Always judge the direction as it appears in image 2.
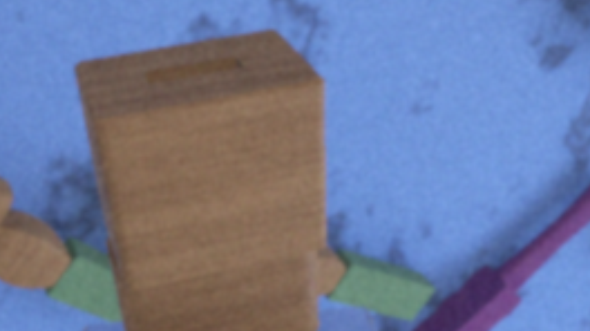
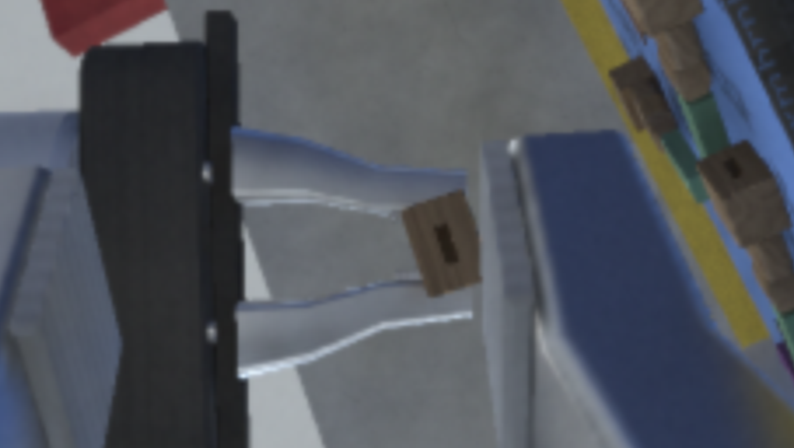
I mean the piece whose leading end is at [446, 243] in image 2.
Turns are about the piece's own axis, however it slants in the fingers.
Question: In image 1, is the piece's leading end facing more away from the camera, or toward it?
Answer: Toward

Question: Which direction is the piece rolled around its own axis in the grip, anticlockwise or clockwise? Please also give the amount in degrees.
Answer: 17° anticlockwise
